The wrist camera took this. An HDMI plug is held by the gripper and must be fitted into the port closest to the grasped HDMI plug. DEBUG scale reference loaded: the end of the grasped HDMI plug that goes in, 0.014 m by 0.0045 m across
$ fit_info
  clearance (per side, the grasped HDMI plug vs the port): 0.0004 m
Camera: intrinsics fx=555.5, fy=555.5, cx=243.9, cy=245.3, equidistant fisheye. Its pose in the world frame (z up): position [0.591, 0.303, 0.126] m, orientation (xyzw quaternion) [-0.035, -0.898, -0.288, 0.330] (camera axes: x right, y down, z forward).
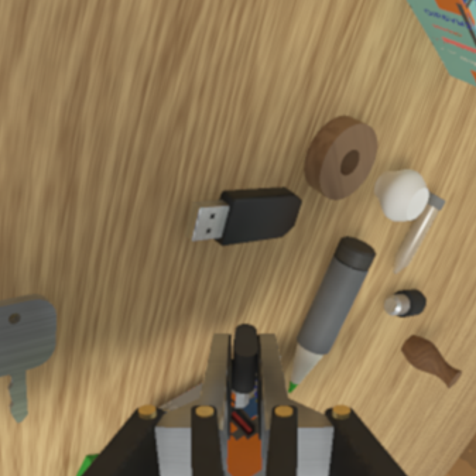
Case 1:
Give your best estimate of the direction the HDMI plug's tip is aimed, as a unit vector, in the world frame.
[-0.09, 1.00, 0.00]
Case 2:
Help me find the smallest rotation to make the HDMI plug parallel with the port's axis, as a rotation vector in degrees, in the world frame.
[0, 0, 4]
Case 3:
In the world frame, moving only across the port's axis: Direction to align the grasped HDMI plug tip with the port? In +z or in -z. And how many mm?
2.7 mm -z
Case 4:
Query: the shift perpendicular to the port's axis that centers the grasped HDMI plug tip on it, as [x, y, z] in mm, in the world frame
[-1.9, -0.3, -2.7]
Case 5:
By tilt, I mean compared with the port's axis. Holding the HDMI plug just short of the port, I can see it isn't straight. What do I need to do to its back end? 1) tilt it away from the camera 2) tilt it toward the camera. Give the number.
2
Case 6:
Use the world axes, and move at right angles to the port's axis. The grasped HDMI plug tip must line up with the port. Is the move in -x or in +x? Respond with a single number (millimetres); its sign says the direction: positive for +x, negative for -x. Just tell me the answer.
-1.9
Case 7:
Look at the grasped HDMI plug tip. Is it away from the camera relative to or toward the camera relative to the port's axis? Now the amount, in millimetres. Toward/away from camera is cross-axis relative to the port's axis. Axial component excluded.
3.3 mm toward
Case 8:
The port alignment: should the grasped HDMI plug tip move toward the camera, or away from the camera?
Away
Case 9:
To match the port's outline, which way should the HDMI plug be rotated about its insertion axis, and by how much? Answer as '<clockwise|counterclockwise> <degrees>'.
counterclockwise 38
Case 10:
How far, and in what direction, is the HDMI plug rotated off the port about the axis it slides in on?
38 degrees clockwise
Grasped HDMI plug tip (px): (241, 392)
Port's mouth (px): (241, 420)
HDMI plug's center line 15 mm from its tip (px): (244, 365)
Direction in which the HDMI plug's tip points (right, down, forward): [-0.05, 0.81, 0.59]
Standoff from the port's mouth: 23.5 mm
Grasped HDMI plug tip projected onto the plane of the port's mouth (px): (242, 427)
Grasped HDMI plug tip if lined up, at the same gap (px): (241, 385)
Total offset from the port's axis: 3.3 mm
